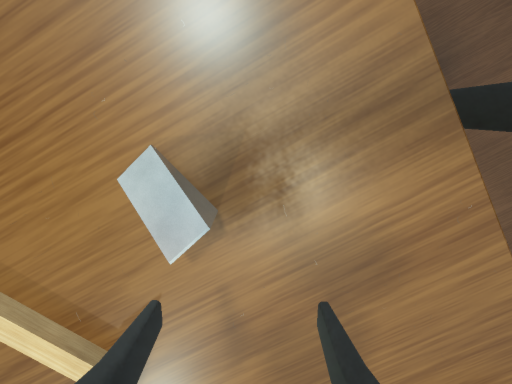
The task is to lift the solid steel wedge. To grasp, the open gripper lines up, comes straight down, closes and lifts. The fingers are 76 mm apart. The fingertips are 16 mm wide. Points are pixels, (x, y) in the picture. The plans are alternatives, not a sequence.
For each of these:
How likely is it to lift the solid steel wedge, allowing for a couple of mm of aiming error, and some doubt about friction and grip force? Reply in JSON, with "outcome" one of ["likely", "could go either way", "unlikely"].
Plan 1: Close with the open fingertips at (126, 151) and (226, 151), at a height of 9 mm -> {"outcome": "unlikely"}
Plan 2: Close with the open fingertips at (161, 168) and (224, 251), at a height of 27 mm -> {"outcome": "unlikely"}
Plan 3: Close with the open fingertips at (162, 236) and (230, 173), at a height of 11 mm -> {"outcome": "likely"}
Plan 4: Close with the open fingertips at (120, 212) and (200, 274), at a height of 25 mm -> {"outcome": "unlikely"}
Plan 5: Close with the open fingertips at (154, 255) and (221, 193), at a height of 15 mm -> {"outcome": "likely"}
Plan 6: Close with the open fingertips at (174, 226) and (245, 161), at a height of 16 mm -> {"outcome": "unlikely"}
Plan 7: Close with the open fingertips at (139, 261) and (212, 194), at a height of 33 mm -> {"outcome": "likely"}
